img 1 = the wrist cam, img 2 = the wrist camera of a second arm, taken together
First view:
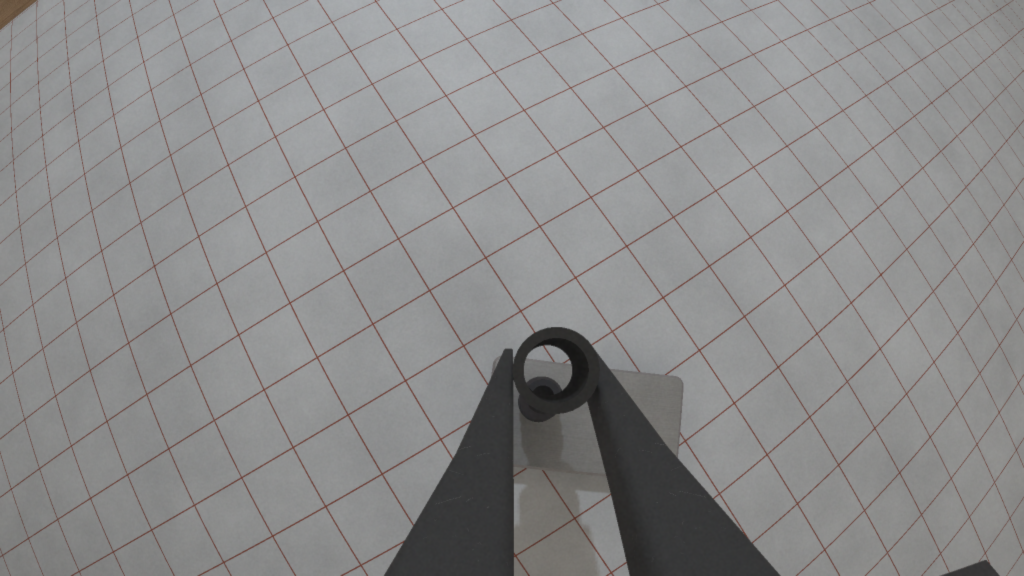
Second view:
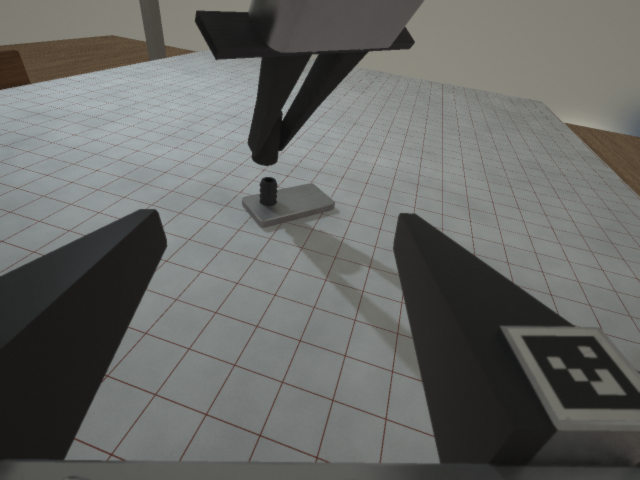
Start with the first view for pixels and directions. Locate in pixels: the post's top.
[543, 396]
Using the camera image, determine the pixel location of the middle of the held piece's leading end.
[547, 370]
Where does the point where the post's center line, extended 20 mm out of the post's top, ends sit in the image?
[548, 389]
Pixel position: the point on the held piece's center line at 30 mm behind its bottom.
[553, 370]
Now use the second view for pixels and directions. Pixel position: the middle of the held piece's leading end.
[264, 158]
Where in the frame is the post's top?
[268, 180]
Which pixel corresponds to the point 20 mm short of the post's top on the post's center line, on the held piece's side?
[269, 157]
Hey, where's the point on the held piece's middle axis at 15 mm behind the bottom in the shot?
[266, 141]
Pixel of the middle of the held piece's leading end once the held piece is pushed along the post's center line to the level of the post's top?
[264, 177]
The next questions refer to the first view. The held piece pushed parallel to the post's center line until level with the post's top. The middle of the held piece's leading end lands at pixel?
[542, 377]
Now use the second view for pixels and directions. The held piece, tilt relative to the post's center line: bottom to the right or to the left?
Left
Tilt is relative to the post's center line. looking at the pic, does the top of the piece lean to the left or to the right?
right
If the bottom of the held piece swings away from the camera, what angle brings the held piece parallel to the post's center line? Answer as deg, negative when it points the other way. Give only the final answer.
-8
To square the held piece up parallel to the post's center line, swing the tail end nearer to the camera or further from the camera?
Further
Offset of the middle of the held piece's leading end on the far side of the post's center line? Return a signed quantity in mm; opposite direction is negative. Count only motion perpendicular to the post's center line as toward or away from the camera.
5.1
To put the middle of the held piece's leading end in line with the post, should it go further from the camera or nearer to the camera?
Nearer
